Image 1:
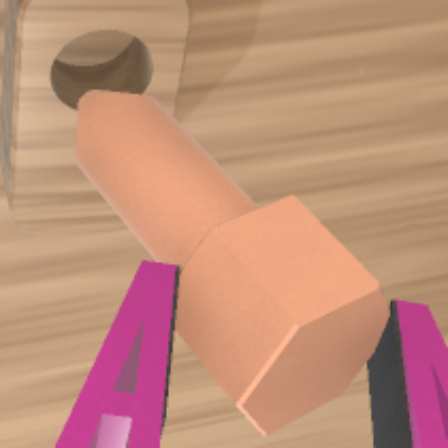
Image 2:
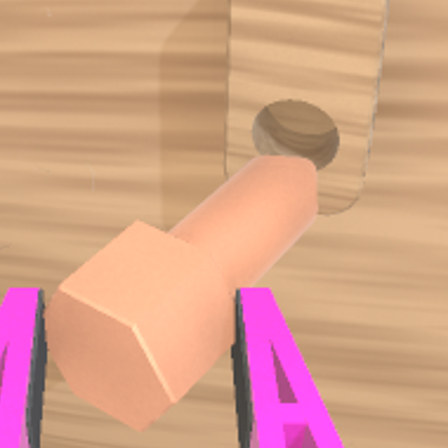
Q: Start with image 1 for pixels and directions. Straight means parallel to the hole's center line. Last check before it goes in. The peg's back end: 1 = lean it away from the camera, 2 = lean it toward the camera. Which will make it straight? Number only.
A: 2
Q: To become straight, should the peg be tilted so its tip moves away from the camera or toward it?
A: It should be tilted so its tip moves away from the camera.
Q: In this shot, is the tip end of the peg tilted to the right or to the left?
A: It's tilted to the left.
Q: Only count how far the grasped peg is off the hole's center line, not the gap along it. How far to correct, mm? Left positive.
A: -3.2 mm
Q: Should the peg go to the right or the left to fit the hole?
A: It should go to the right.
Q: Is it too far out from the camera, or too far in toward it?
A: Too far in toward the camera, 1.6 mm.
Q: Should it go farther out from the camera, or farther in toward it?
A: Farther out from the camera, 1.6 mm.
